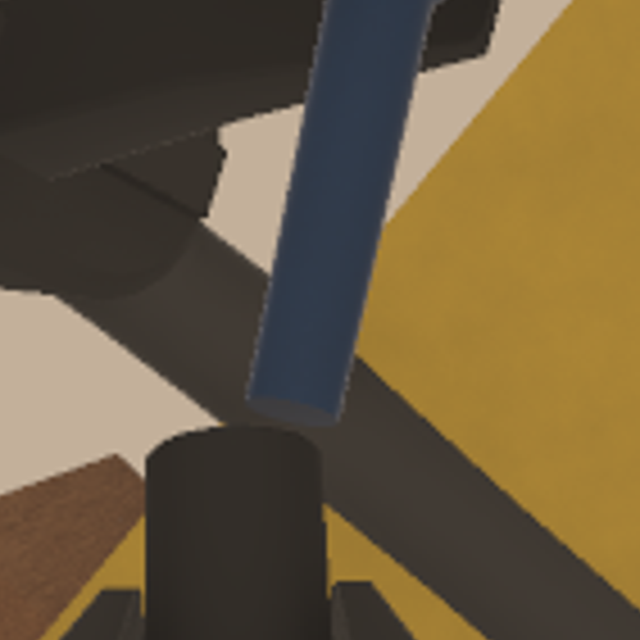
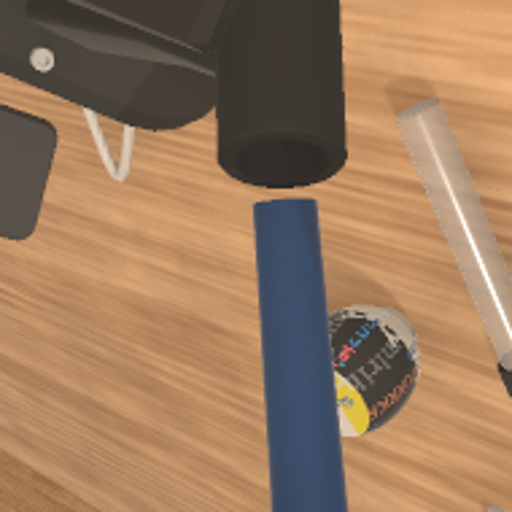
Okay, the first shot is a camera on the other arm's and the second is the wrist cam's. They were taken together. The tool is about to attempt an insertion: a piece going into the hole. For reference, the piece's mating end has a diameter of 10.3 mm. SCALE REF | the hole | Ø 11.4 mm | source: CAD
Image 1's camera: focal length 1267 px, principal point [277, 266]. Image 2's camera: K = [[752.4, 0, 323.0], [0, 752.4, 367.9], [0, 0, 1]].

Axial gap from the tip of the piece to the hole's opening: 2 mm
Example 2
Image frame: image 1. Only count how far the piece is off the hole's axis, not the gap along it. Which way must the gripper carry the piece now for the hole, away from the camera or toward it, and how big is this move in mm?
Away from the camera, 4 mm.
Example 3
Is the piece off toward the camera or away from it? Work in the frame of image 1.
toward
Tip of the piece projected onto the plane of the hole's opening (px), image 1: [292, 435]
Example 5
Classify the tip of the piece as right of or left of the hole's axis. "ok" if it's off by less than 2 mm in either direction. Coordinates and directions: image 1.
Right
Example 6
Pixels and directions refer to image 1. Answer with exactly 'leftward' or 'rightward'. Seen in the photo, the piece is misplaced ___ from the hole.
rightward
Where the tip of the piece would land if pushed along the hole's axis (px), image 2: [284, 187]
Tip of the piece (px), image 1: [291, 412]
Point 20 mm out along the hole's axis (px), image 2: [287, 326]
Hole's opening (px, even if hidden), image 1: [233, 456]
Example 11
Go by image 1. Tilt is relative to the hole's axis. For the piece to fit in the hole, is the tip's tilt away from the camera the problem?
Yes
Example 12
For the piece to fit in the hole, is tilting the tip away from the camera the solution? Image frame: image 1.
No
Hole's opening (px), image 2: [282, 162]
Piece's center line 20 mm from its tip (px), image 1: [336, 201]
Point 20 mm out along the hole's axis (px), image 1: [228, 258]
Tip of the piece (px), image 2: [284, 202]
